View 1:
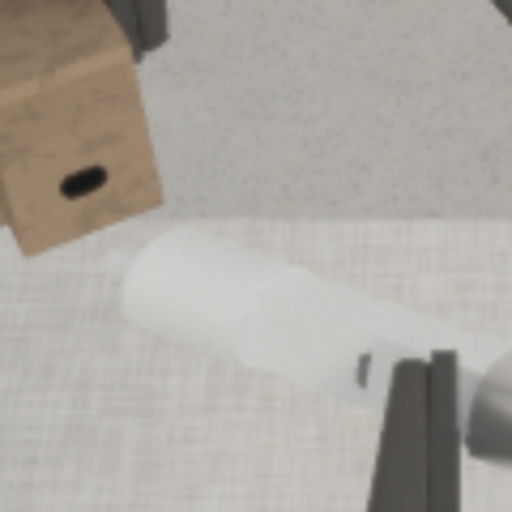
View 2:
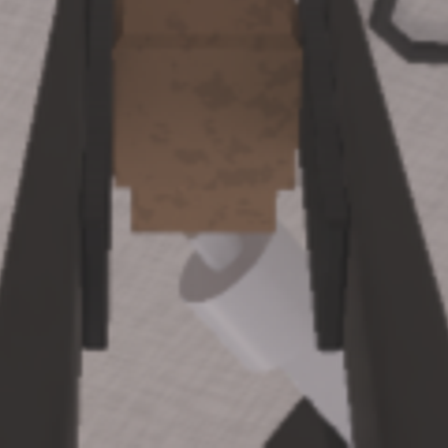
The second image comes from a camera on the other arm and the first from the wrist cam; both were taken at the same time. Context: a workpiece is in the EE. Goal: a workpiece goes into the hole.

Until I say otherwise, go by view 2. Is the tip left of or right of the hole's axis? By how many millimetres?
Left, 0.2 mm
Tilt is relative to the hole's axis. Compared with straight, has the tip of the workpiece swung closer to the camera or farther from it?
closer
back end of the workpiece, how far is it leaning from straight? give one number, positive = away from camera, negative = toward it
+2°
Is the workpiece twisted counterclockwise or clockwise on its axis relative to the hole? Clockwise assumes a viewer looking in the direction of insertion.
Clockwise
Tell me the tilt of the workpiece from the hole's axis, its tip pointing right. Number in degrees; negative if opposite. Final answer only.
-34
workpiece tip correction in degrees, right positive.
34
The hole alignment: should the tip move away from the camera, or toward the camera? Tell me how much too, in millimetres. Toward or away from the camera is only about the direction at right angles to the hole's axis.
Toward, 2.8 mm
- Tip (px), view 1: (117, 258)
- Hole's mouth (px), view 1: (84, 182)
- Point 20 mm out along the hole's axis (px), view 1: (162, 323)
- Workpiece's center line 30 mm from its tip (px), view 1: (415, 369)
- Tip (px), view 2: (199, 223)
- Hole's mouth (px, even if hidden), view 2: (202, 185)
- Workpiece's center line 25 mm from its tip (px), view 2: (331, 371)
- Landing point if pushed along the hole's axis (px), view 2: (200, 164)
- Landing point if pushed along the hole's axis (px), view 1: (88, 206)
